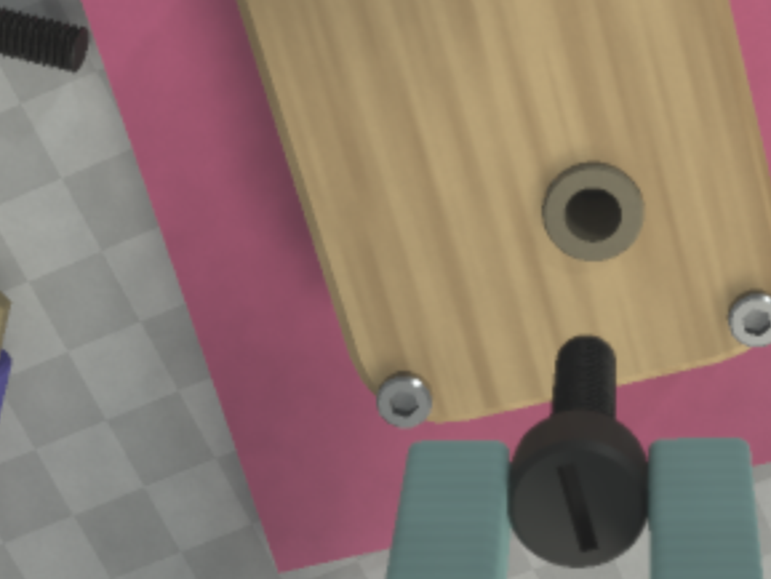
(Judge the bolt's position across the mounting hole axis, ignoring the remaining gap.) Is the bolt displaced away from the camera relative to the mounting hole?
Yes
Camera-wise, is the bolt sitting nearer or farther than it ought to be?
farther
